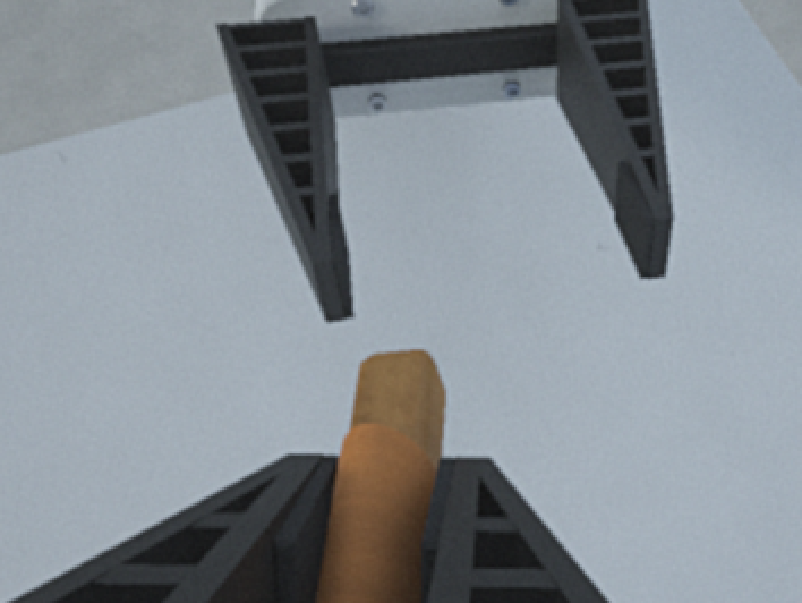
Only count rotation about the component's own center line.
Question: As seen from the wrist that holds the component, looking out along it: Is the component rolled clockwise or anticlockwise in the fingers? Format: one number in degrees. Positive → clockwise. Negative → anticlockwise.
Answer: -11
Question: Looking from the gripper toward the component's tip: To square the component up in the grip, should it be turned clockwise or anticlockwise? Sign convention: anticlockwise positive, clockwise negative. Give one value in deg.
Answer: -11
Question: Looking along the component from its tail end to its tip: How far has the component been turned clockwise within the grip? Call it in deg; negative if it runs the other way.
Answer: -11
